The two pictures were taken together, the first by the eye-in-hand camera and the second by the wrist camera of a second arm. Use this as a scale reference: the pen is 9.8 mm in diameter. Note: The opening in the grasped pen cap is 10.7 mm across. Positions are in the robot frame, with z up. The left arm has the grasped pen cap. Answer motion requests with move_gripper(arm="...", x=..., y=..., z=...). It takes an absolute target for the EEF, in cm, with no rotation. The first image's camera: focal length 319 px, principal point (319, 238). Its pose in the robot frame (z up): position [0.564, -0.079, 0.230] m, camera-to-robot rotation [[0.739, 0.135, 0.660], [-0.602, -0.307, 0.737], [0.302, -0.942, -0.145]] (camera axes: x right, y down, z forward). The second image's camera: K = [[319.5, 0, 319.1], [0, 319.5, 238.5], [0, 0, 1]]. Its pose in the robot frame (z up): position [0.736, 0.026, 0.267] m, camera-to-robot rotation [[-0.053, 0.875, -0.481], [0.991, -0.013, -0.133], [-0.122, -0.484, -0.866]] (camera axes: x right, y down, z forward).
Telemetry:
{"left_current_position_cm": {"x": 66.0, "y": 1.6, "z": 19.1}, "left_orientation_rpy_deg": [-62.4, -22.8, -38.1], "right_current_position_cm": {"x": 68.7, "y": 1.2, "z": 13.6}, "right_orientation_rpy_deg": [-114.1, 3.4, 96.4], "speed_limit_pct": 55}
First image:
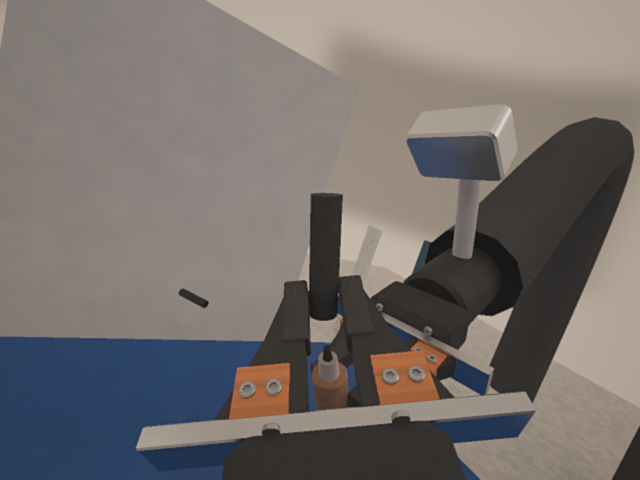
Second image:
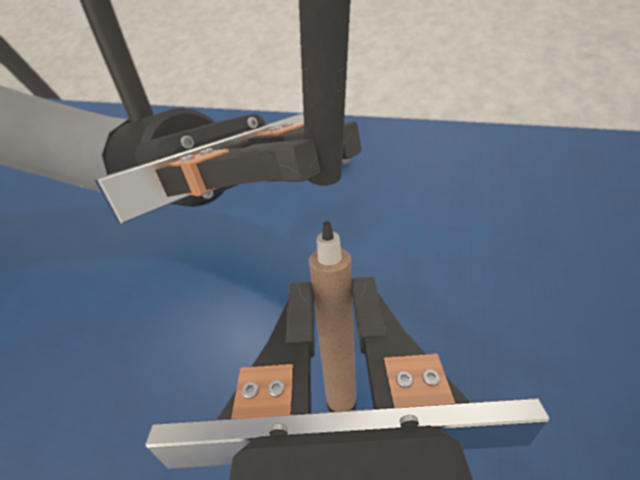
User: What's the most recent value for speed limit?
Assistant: 55%

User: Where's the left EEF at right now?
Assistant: {"x": 66.0, "y": 1.6, "z": 19.1}

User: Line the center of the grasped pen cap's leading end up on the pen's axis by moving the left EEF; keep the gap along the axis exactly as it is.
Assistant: move_gripper(arm="left", x=66.0, y=1.6, z=19.1)
